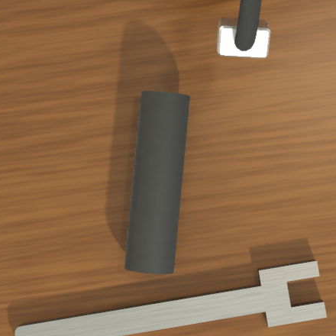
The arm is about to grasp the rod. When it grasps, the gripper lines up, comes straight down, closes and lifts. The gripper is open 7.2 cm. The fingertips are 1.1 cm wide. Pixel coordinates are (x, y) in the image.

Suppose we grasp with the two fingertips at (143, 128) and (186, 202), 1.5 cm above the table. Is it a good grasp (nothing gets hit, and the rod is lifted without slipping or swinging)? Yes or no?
No
